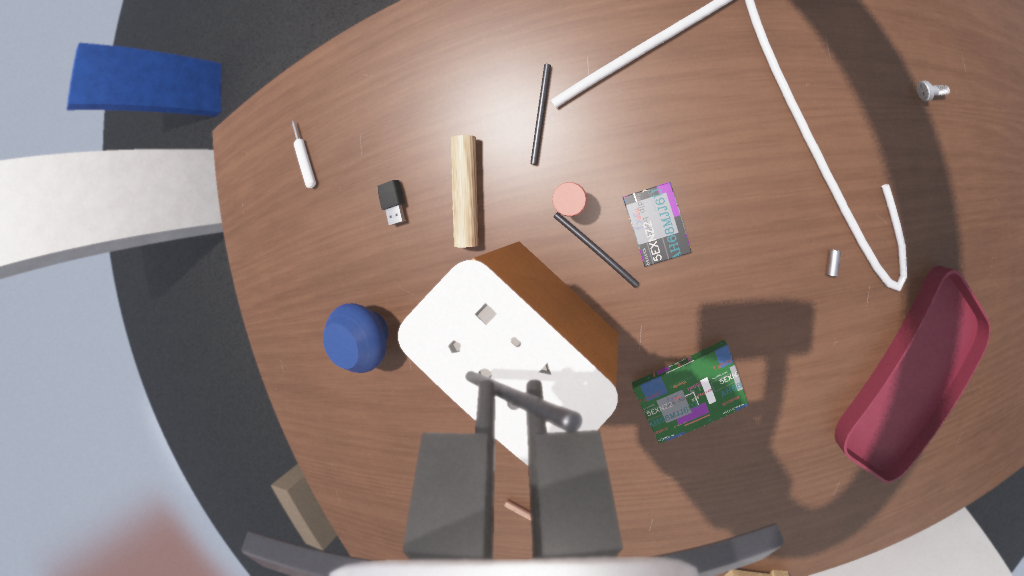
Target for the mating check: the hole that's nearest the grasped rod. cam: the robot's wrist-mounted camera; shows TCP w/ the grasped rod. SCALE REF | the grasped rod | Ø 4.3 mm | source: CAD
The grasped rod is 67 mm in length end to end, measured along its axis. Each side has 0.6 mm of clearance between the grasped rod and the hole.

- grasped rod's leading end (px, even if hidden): (470, 376)
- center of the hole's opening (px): (484, 375)
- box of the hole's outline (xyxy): [477, 368, 491, 382]
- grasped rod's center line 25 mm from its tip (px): (496, 388)
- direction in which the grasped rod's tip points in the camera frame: [-0.40, 0.08, 0.91]
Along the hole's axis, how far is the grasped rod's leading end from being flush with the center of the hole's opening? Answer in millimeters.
Unclear when looking along the axis: about 5 to 21 mm. A side view would settle it.
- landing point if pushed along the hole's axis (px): (473, 372)
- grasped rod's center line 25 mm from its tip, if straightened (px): (462, 387)
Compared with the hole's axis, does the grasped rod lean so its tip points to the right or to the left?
left
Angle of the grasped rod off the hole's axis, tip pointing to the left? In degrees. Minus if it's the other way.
+23
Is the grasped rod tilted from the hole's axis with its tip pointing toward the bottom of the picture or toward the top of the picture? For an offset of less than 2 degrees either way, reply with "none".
none
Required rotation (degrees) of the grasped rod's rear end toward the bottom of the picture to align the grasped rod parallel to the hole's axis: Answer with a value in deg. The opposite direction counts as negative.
-1
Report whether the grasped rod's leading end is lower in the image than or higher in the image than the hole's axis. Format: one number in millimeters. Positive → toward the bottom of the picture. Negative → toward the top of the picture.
-1.0
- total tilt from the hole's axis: 23 degrees
